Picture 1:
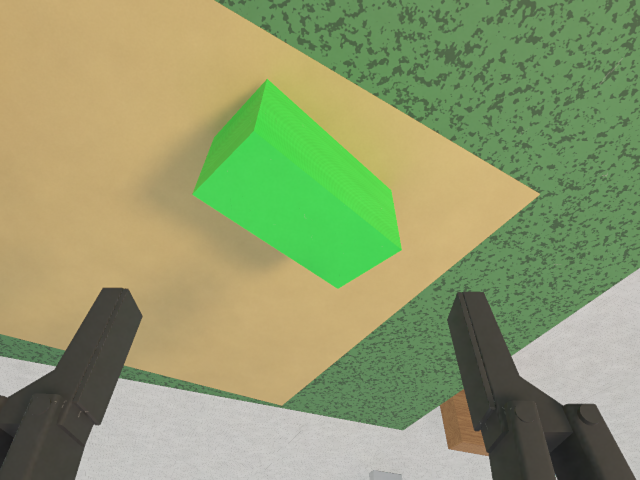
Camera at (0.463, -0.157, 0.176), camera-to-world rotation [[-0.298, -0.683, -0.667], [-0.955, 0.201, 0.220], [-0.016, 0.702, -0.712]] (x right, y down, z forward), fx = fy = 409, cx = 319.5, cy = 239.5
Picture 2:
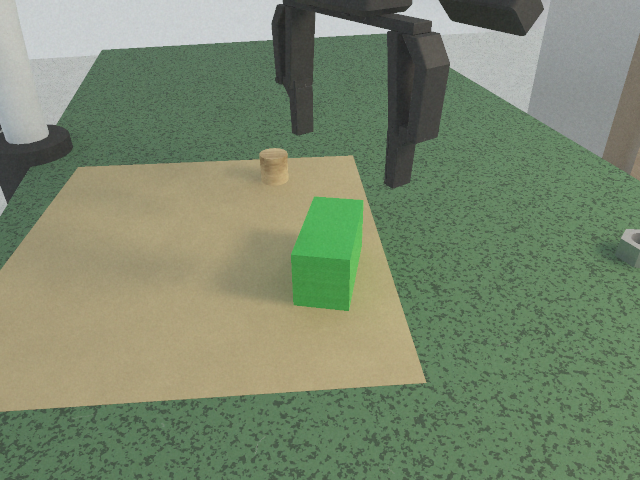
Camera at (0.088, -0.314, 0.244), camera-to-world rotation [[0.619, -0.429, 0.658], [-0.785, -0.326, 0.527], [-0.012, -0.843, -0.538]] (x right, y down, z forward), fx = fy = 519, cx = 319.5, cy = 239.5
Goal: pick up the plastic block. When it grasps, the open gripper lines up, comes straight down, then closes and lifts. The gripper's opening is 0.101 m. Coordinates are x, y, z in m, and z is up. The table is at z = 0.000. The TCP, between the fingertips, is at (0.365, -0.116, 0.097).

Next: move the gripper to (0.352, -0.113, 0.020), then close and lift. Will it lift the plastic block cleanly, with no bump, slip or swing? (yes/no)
yes

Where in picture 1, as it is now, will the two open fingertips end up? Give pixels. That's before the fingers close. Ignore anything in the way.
(199, 187) and (411, 189)

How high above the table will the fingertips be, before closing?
0.020 m

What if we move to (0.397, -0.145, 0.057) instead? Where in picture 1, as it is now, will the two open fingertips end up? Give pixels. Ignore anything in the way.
(195, 128) and (508, 130)

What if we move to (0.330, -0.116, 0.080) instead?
(201, 317) and (449, 320)

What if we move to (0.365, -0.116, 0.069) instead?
(162, 240) and (435, 242)

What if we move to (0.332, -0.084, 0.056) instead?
(147, 283) and (366, 285)

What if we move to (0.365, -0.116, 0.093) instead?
(140, 291) and (448, 294)

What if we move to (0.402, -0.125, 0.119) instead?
(36, 278) and (502, 283)

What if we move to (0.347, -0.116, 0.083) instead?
(176, 299) and (447, 303)

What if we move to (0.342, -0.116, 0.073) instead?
(190, 286) and (443, 289)
